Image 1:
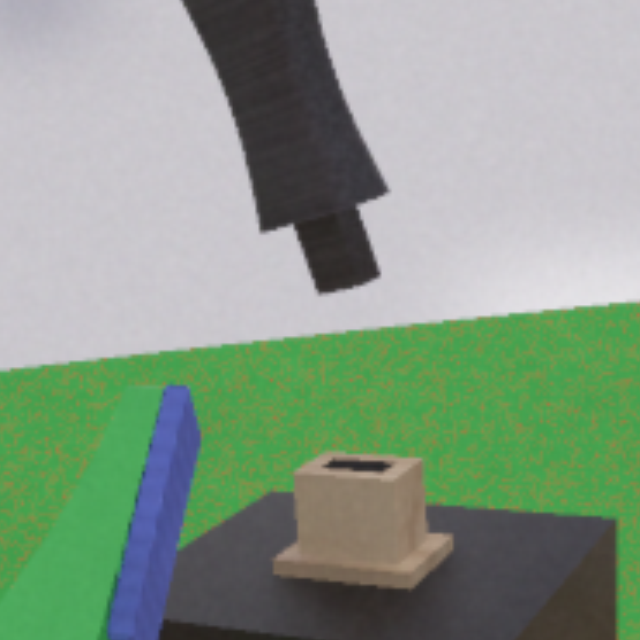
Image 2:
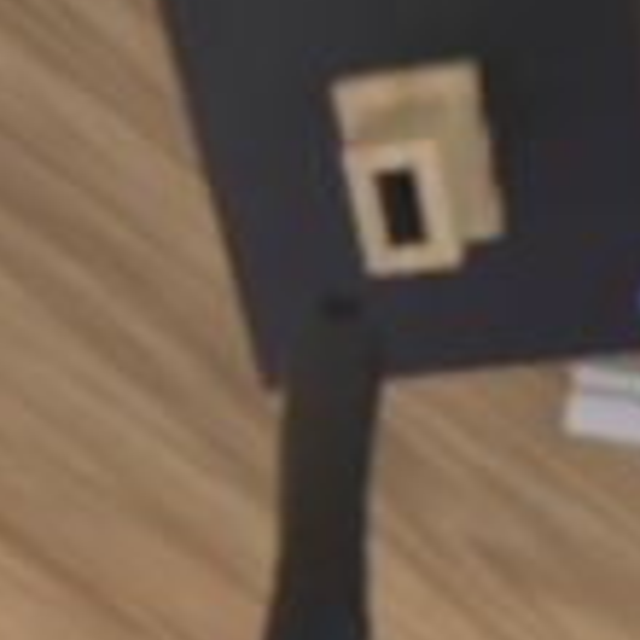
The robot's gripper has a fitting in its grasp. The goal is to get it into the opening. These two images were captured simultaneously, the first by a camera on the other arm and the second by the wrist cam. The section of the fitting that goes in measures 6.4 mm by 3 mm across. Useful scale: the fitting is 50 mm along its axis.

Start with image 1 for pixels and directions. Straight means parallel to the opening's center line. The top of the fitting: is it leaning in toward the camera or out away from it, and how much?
Out away from the camera, 3 degrees

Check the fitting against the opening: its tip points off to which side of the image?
Right

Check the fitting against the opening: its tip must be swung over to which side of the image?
Left

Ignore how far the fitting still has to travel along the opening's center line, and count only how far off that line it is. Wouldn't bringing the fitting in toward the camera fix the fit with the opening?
Yes

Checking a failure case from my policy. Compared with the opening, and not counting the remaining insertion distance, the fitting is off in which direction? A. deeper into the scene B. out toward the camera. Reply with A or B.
A

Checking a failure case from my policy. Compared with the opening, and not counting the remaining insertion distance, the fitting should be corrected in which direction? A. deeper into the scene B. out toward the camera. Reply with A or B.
B
